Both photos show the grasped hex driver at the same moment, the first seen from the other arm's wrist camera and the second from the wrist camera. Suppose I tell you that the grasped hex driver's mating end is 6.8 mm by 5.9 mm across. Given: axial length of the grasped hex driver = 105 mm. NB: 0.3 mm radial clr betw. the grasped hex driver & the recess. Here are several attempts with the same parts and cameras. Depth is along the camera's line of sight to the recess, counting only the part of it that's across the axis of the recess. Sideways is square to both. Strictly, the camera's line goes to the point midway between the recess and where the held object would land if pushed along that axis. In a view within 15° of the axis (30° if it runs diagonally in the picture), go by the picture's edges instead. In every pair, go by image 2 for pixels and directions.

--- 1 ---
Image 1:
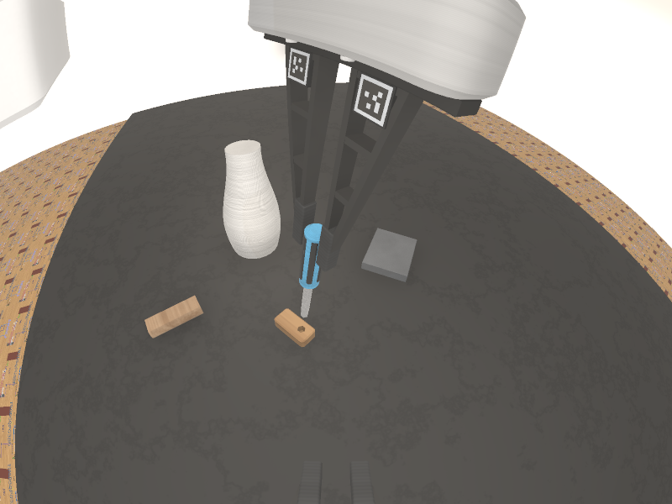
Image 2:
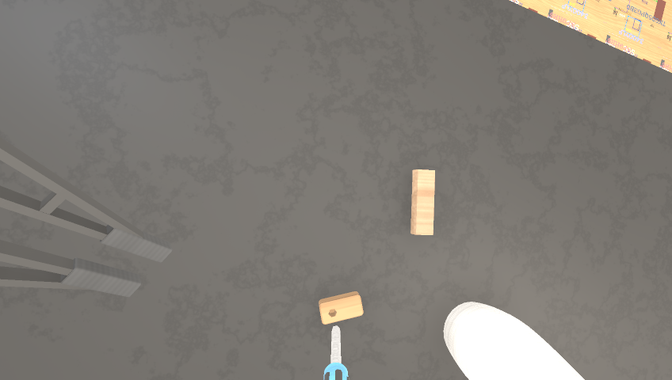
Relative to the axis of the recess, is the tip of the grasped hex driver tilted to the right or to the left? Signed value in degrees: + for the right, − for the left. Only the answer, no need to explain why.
7.3

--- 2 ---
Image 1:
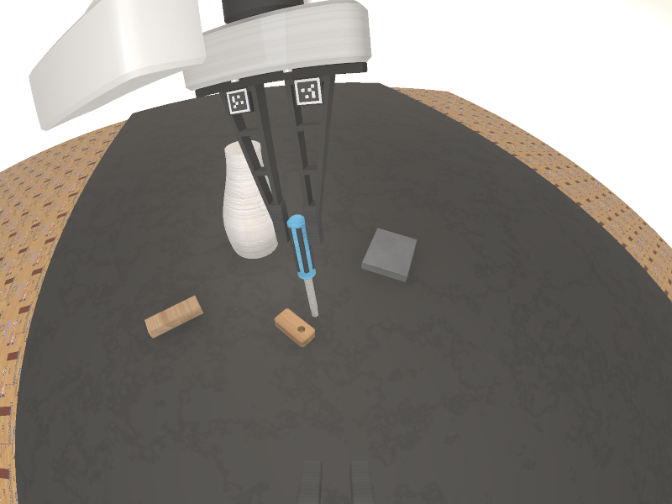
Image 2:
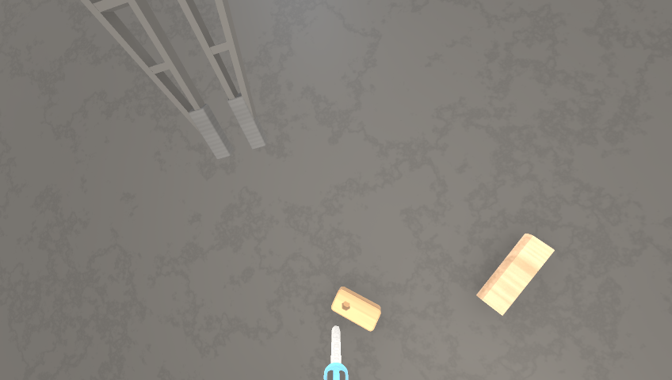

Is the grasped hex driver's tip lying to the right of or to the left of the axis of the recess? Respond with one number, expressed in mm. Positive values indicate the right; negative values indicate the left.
-0.1

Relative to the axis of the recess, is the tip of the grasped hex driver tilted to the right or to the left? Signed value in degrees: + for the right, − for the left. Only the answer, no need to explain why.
-11.7

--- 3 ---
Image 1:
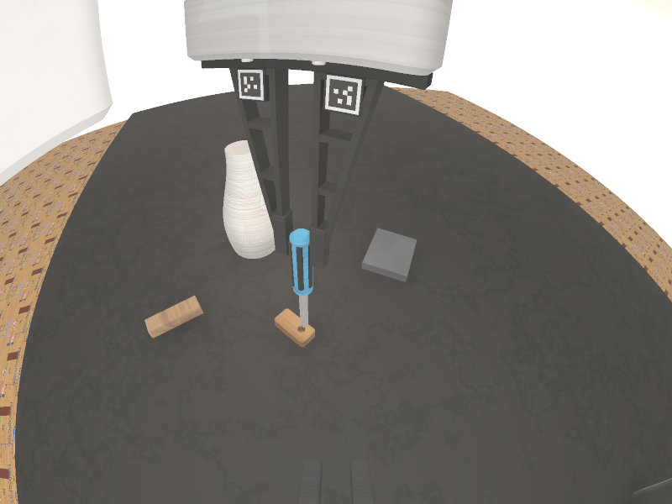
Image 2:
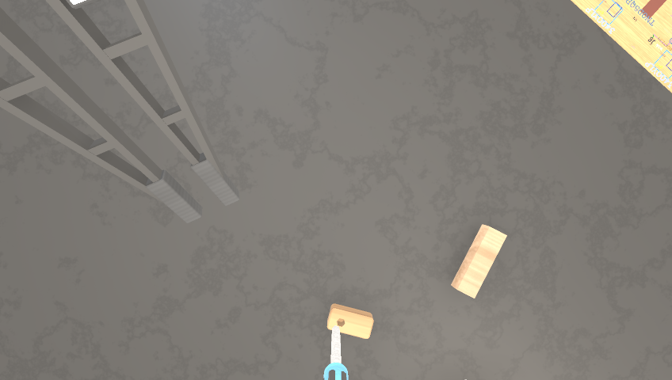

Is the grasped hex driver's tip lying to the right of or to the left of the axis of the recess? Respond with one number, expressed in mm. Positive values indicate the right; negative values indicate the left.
-4.1

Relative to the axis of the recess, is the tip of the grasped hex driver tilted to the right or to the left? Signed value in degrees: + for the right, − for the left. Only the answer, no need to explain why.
0.0
